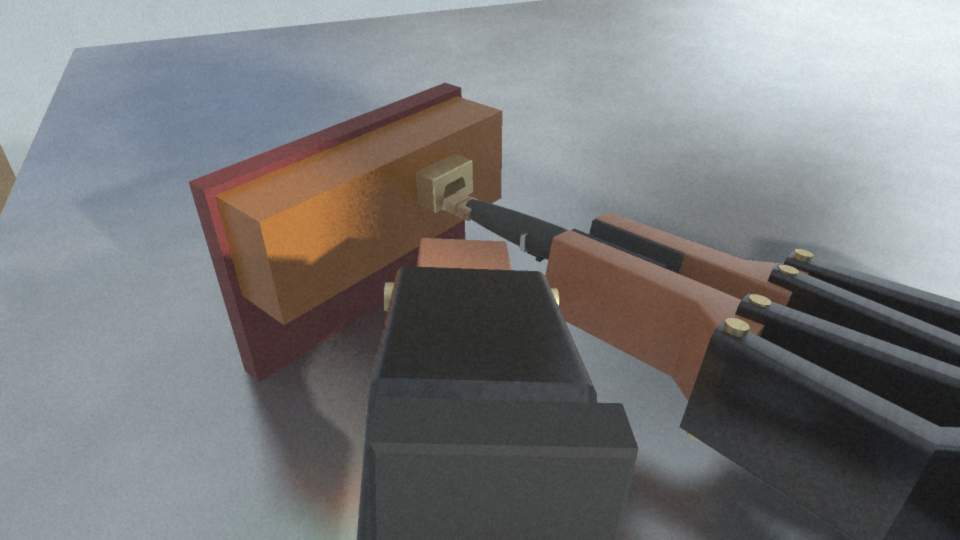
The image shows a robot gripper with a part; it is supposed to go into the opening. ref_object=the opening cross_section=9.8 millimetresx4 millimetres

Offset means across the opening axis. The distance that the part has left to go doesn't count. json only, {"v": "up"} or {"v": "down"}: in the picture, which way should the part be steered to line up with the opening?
{"v": "up"}
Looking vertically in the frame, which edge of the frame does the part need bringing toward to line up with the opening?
The top edge
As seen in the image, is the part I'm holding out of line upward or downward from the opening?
downward
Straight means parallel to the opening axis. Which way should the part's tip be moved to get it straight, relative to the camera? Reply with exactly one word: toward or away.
away
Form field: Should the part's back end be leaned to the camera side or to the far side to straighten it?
The back end should be leaned 2.9° to the camera side.
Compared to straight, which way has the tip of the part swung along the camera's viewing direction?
Toward the camera
